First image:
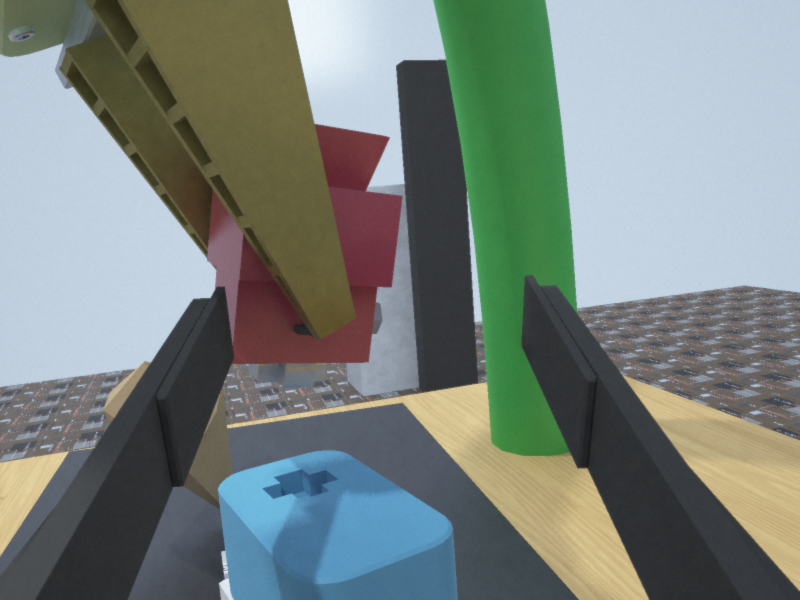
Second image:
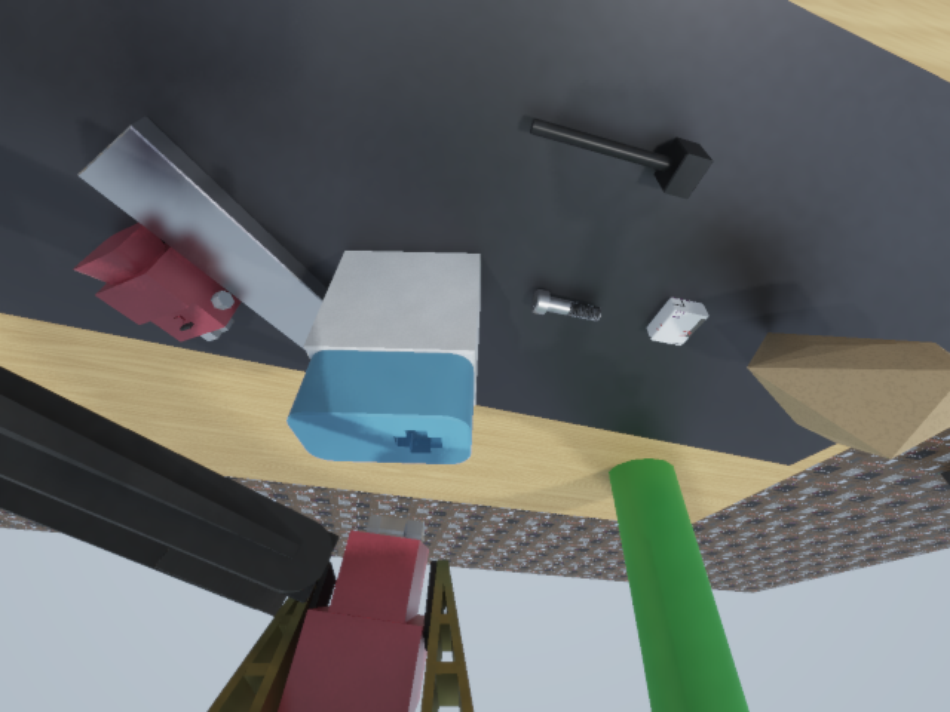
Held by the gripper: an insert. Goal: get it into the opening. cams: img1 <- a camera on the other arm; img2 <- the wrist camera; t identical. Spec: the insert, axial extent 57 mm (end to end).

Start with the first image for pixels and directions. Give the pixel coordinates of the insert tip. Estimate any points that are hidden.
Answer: (286, 377)
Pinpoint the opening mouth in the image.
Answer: (300, 483)
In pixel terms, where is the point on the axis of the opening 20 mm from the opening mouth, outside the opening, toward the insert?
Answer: (292, 404)
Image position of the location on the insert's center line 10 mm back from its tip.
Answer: (291, 335)
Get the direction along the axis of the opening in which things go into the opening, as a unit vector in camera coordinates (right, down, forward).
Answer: [0.07, 0.99, 0.15]
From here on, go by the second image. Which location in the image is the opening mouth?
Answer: (418, 442)
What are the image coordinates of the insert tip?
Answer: (398, 519)
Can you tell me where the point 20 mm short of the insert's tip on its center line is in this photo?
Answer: (382, 595)
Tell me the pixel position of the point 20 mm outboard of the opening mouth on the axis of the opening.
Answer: (410, 498)
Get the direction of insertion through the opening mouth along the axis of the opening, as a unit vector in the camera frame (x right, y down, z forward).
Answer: [0.03, -0.76, 0.65]
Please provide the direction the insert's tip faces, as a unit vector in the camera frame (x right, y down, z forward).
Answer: [0.12, -0.85, 0.51]
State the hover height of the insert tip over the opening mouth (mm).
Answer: 27.3
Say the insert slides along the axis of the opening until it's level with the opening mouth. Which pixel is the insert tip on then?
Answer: (411, 440)
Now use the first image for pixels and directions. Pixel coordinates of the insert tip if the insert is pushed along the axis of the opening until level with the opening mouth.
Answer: (298, 488)
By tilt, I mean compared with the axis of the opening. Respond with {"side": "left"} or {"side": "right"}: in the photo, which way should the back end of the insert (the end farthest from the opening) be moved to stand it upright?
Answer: {"side": "left"}
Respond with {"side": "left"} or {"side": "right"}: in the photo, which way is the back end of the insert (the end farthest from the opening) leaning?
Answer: {"side": "right"}
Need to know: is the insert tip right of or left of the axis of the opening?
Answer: left
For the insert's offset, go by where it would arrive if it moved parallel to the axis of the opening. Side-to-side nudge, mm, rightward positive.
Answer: 0.7 mm
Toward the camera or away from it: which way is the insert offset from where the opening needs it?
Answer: Toward
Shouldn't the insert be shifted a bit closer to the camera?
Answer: No
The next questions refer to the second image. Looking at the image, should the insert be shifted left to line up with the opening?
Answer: No
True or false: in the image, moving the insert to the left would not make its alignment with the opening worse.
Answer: False
